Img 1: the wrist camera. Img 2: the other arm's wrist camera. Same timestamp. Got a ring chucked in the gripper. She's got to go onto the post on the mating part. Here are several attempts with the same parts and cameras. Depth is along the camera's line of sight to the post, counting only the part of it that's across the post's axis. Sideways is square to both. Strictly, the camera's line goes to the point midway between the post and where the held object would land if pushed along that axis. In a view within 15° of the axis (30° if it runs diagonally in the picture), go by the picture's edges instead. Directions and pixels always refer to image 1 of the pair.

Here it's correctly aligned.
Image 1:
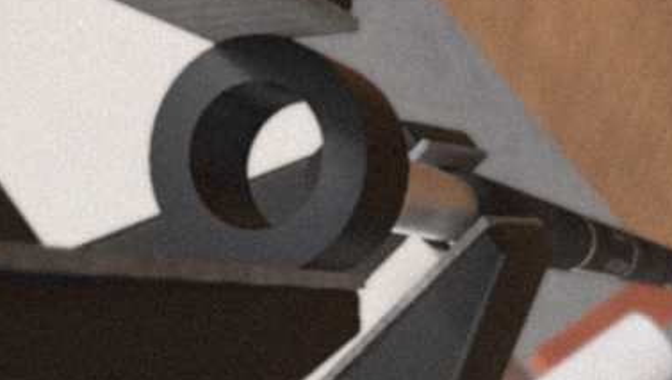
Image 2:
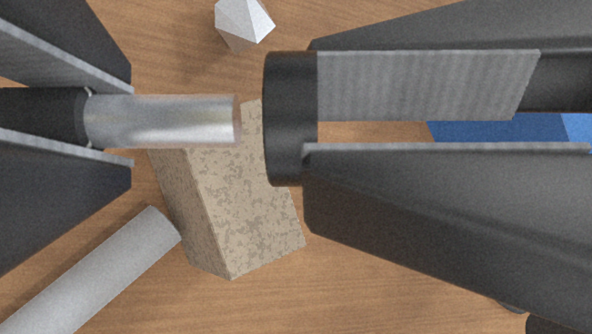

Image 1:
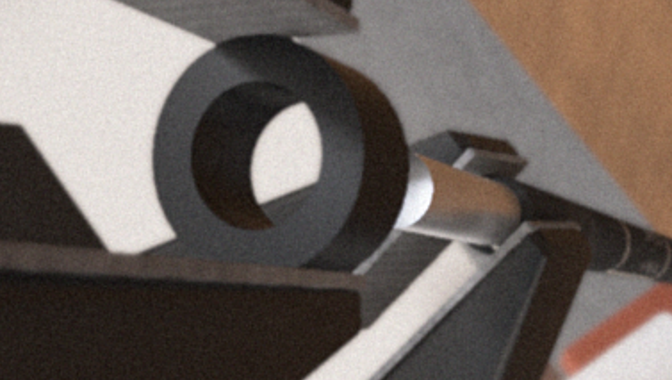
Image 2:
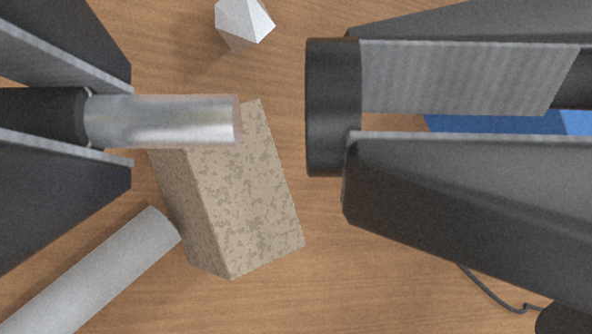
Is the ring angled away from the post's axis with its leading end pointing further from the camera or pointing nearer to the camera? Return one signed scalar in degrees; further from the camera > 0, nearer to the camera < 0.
0
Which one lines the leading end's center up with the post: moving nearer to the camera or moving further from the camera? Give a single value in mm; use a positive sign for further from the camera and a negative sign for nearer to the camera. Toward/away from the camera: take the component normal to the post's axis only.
-1.5

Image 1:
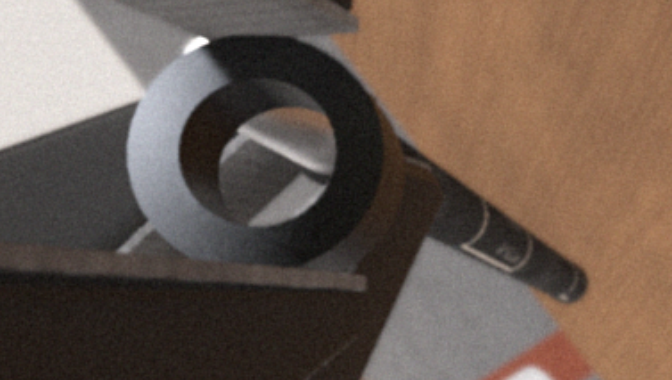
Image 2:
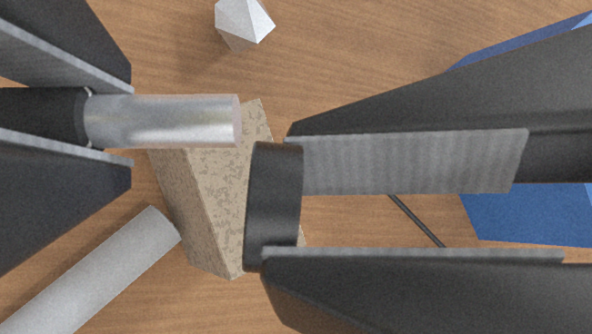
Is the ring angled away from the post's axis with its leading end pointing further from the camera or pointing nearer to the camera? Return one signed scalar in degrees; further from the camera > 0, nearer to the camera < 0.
8
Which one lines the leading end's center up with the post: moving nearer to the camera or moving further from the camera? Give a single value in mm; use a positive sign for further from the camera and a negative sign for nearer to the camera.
9.6

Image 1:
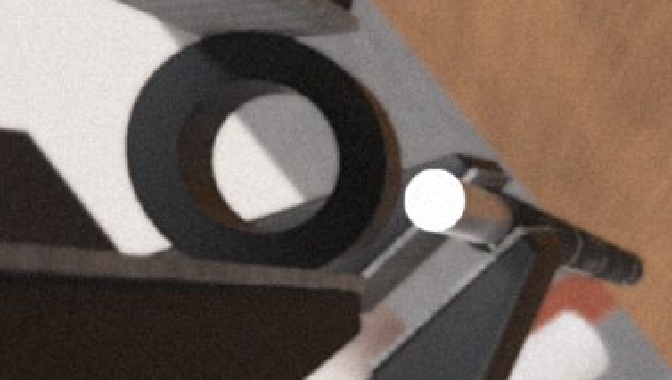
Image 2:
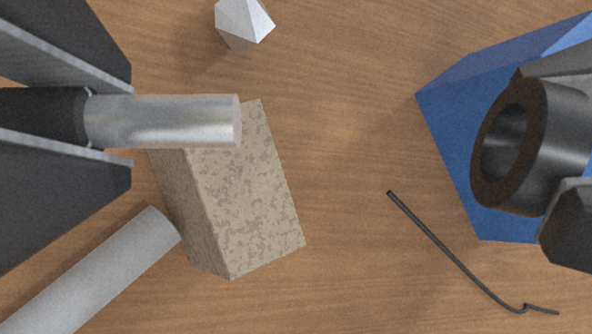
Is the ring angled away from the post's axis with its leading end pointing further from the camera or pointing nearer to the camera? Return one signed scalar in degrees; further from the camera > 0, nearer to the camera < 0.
14
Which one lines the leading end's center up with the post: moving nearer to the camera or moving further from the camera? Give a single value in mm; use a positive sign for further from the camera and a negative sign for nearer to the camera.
2.5

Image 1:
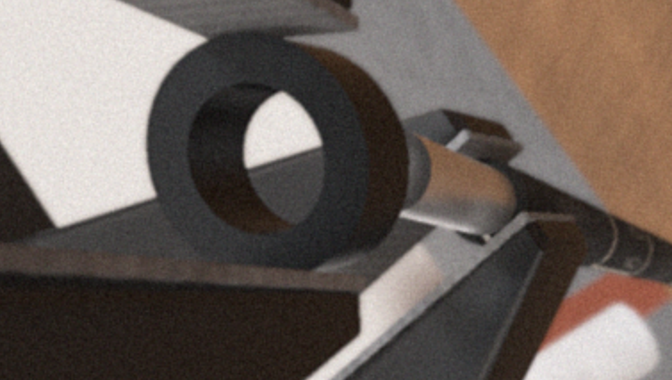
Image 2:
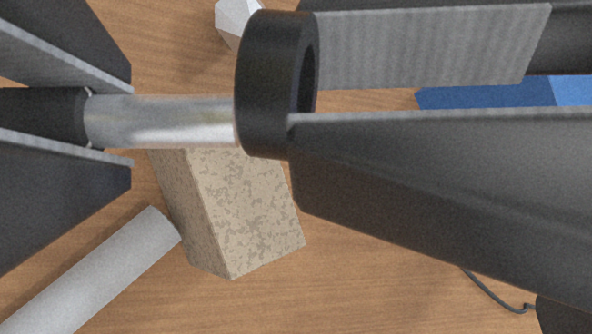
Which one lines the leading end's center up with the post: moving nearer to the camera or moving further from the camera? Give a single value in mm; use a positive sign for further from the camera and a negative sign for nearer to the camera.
-4.7
